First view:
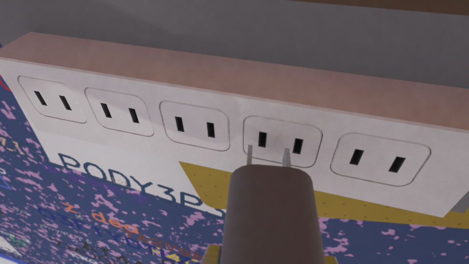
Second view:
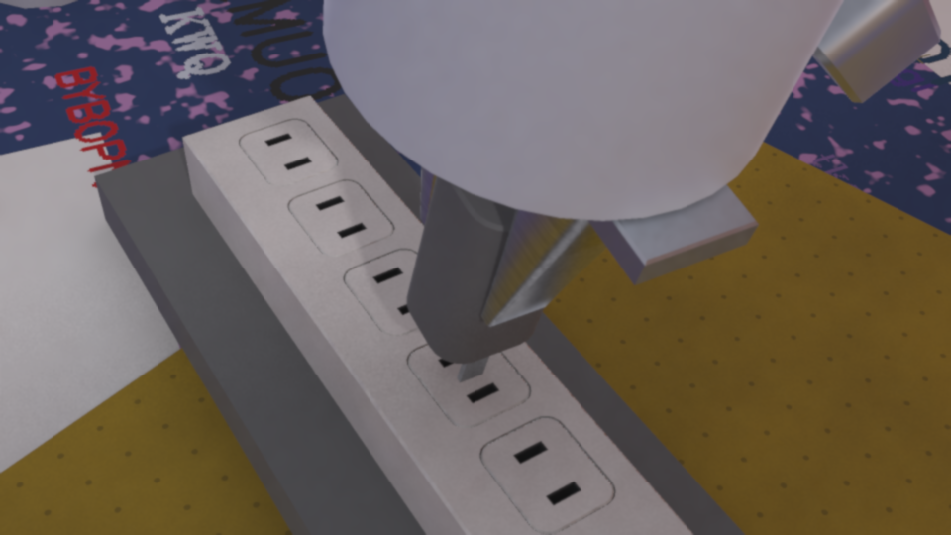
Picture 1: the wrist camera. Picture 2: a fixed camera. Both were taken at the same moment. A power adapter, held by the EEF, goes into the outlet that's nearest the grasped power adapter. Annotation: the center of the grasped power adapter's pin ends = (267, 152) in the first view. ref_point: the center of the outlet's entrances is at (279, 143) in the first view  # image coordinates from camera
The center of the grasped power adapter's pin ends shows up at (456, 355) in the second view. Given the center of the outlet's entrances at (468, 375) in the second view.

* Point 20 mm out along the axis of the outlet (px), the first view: (269, 187)
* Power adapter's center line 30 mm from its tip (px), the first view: (268, 229)
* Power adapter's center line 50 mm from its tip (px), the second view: (500, 223)
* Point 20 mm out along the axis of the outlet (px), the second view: (471, 318)
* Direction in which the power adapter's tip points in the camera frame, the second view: [-0.19, 0.60, 0.78]
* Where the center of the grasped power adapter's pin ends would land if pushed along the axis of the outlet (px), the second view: (456, 367)
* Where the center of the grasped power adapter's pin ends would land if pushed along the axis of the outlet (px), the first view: (269, 143)
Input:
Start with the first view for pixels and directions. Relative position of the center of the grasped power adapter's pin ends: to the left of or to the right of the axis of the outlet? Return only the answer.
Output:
Left
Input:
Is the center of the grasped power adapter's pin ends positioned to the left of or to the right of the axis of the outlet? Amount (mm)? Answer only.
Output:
Left, 3 mm
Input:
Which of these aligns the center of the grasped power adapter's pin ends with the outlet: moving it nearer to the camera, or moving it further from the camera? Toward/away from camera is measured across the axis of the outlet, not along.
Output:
Nearer
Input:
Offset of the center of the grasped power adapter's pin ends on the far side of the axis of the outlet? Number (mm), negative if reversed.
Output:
2
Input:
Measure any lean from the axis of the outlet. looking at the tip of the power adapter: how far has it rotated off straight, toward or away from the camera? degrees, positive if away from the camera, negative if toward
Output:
+4°
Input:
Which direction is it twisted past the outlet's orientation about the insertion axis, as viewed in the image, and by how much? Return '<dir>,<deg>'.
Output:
clockwise,3
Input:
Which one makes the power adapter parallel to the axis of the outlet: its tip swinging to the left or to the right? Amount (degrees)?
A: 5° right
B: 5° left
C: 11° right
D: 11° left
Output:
C
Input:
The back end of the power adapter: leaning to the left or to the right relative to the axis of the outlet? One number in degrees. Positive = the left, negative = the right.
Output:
-11
